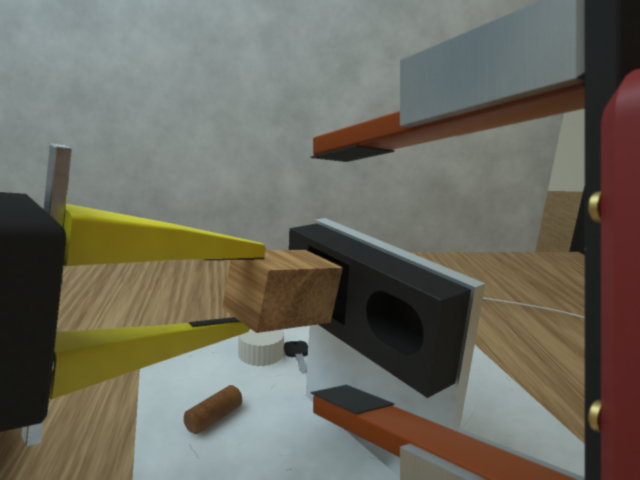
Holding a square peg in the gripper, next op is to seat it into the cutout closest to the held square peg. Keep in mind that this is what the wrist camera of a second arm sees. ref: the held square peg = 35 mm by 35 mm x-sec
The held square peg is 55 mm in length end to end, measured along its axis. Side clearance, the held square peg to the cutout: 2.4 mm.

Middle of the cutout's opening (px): x=326, y=284
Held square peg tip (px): x=317, y=285
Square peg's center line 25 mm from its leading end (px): x=286, y=287
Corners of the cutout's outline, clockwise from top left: x=308, y=244, x=349, y=265, x=344, y=326, x=305, y=301
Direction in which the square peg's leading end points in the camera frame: [0.73, 0.01, 0.69]
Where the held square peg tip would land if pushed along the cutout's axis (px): x=324, y=283
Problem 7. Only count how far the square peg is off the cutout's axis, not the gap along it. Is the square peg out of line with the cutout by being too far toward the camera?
No
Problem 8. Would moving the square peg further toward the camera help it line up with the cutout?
Yes
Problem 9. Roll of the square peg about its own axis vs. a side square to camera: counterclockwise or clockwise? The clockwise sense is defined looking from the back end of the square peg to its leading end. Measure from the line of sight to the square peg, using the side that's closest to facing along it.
Clockwise
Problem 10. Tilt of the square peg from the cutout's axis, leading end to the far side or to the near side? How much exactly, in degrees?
8° to the far side
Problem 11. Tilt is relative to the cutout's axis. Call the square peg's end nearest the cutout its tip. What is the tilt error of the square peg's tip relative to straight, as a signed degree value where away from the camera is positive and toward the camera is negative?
+8°
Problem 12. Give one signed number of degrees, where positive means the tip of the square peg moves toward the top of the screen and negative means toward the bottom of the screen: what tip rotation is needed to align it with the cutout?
8
